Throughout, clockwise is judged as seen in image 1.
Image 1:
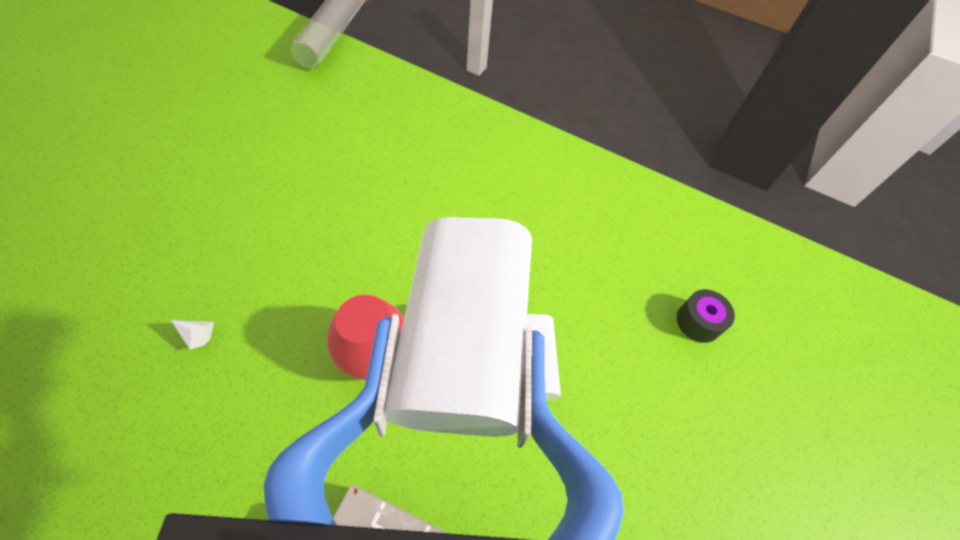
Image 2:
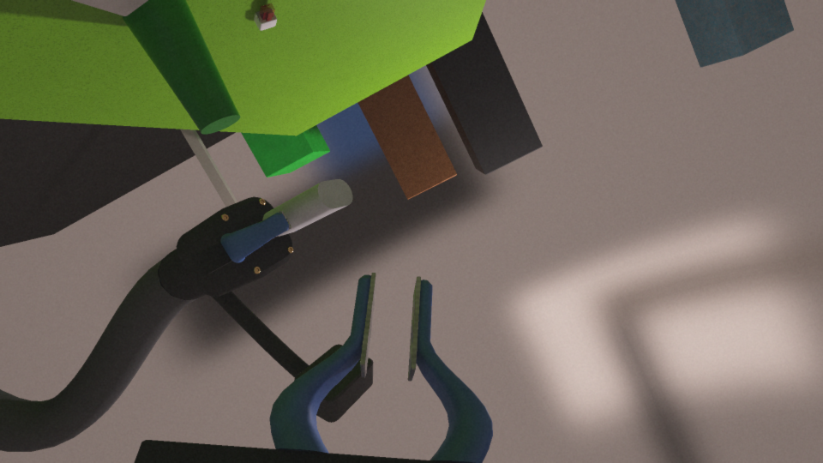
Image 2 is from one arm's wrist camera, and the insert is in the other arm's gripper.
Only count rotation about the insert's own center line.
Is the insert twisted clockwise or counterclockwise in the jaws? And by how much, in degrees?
Counterclockwise, 10°
